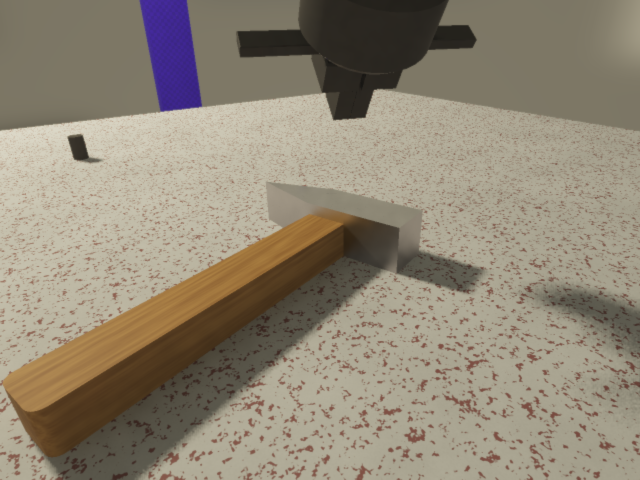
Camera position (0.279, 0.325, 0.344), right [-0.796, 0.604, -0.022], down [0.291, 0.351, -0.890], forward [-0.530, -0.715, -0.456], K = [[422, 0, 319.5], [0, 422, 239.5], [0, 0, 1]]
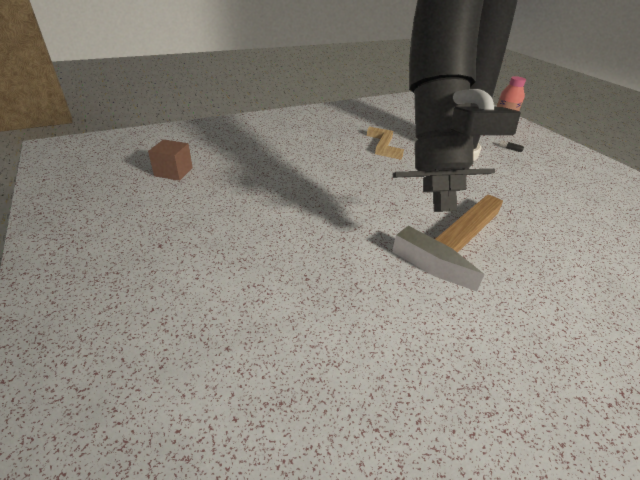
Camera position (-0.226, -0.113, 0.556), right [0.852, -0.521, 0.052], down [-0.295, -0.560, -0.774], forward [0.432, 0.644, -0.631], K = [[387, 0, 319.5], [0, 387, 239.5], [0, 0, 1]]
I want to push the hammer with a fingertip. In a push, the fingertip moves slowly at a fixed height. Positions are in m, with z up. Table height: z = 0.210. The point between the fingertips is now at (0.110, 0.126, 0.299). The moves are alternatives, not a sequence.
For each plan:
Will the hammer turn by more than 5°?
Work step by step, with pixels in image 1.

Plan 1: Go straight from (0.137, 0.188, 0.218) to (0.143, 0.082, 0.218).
Center of mass: (336, 228)
Path: (379, 280) to (270, 221)
Looking along the push, its line passes 0.018 m left of the center of mass.
Pushing on the left turns it clockwise.
Answer: Yes.

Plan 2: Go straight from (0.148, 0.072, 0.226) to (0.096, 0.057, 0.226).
Center of mass: (336, 228)
Path: (255, 209) to (303, 187)
Looking along the push, its line passes 0.065 m left of the center of mass.
Pushing on the left turns it clockwise.
Answer: Yes.
